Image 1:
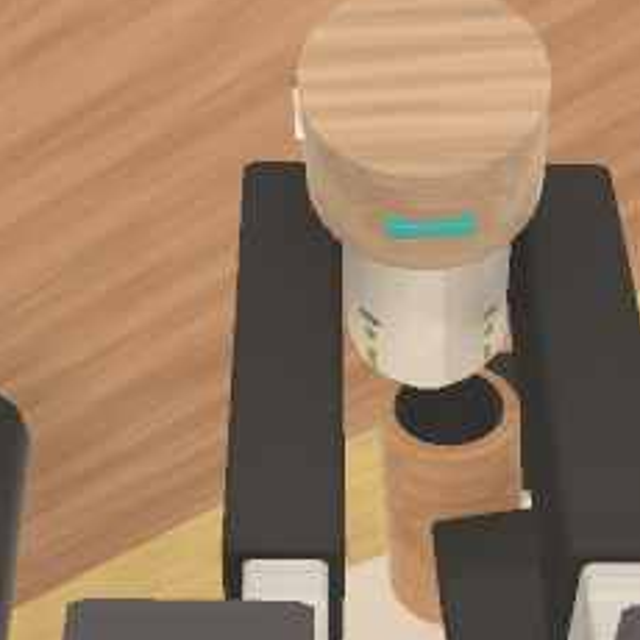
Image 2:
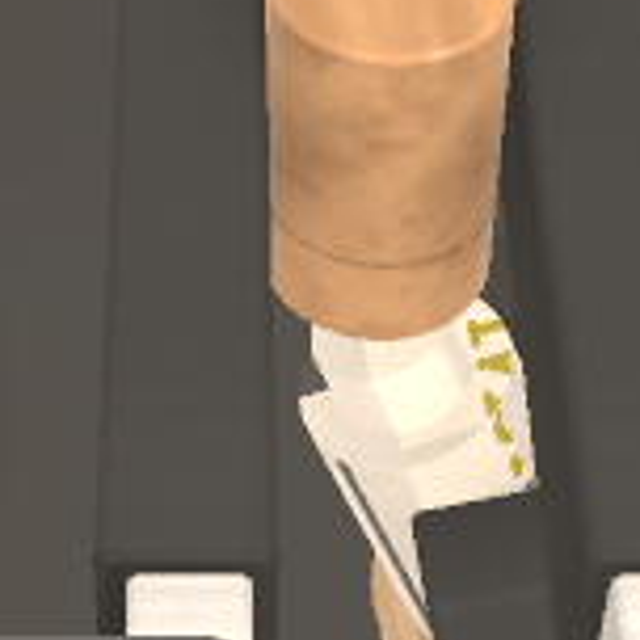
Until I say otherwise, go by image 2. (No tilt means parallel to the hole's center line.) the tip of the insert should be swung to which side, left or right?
right
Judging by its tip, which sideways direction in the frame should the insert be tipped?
Right
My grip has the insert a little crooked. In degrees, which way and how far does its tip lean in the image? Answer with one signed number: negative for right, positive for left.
20°
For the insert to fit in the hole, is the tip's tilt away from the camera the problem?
No
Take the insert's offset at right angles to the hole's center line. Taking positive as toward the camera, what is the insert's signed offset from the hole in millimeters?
-2 mm
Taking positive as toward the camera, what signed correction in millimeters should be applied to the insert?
+2 mm
